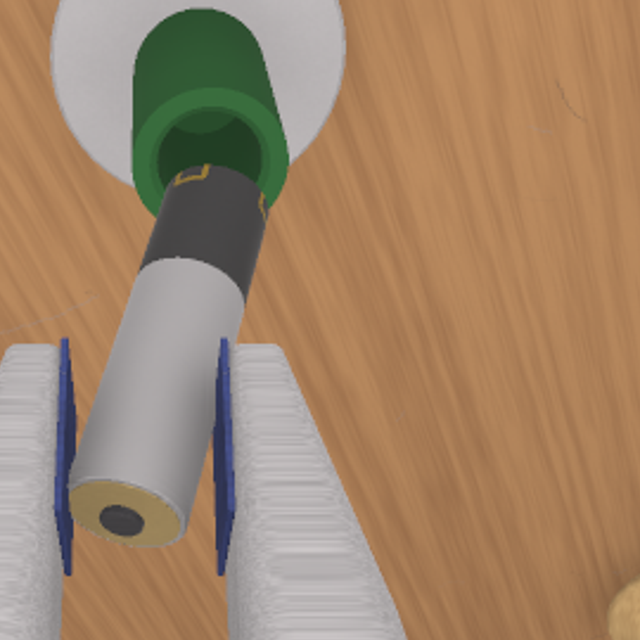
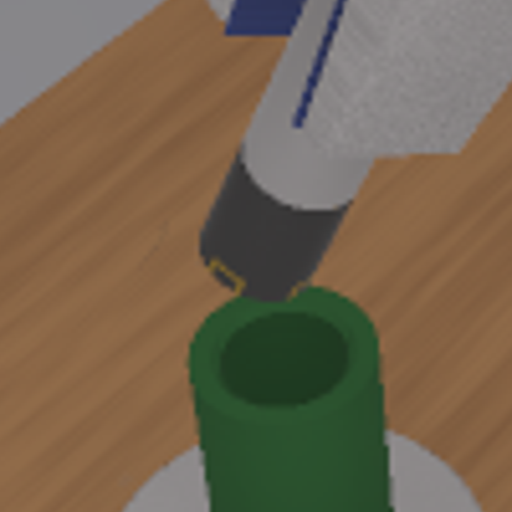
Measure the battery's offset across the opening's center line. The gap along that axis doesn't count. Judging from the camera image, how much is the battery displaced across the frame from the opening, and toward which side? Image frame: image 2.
1.8 mm toward the left

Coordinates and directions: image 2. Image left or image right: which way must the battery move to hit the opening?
Image right

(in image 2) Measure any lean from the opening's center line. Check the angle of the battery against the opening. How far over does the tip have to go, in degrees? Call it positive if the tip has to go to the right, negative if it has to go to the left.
+22°

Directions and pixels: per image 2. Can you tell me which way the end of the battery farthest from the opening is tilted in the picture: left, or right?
Right

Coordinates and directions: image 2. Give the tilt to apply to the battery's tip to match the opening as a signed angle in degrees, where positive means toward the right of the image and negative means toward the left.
+22°

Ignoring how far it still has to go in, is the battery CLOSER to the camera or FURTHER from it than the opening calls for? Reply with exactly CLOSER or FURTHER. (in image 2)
CLOSER

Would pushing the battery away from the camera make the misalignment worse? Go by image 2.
No

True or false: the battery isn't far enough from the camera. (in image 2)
True

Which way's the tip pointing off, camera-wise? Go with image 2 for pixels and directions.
Away from the camera.
